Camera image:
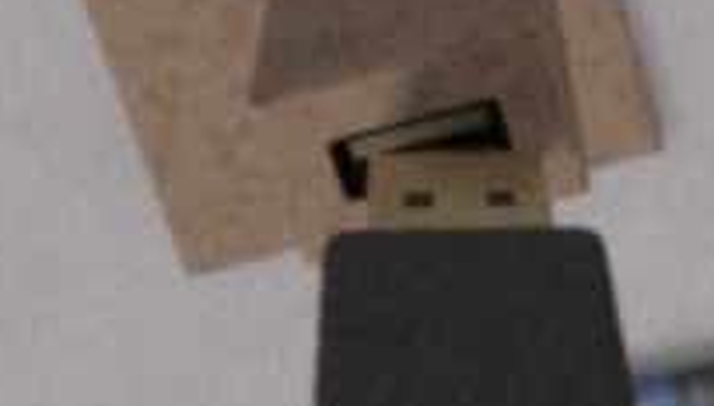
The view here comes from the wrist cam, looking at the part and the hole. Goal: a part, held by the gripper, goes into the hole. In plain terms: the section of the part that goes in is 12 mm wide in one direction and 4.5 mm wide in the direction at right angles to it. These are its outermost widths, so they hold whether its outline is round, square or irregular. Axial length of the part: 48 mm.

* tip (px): (456, 179)
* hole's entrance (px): (421, 149)
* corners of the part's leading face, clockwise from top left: (368, 151), (544, 148), (544, 206), (369, 209)
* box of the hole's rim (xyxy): [324, 94, 517, 204]
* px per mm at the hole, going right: 14.2

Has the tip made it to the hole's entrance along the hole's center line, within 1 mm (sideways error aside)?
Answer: no
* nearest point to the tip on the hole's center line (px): (421, 173)
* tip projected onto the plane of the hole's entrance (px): (455, 155)

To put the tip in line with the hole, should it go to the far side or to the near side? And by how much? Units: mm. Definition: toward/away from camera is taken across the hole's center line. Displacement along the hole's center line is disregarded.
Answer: near side, 0.5 mm

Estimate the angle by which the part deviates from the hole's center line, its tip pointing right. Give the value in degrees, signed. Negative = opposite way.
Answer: -1

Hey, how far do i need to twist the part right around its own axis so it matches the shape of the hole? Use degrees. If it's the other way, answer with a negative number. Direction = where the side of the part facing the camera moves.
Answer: -16

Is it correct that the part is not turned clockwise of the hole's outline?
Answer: No

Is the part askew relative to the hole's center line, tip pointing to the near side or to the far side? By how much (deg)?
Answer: near side, 3°
